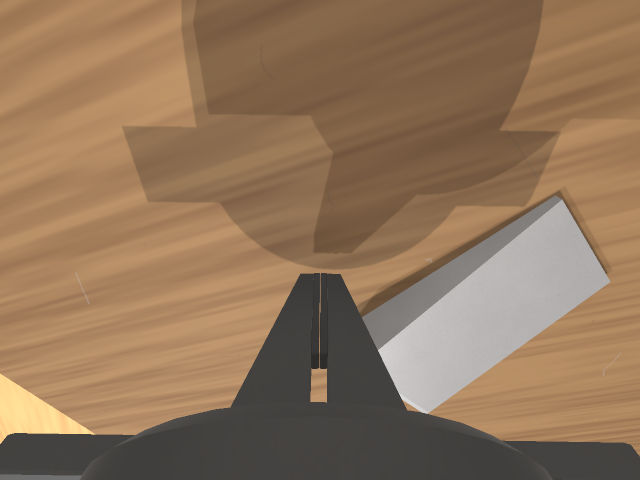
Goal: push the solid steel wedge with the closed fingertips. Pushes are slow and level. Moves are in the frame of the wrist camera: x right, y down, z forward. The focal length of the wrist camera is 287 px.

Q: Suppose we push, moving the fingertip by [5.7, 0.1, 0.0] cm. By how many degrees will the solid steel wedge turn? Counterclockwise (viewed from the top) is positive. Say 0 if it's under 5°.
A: -22

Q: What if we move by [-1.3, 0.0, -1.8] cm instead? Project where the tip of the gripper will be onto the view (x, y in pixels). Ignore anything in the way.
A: [273, 289]
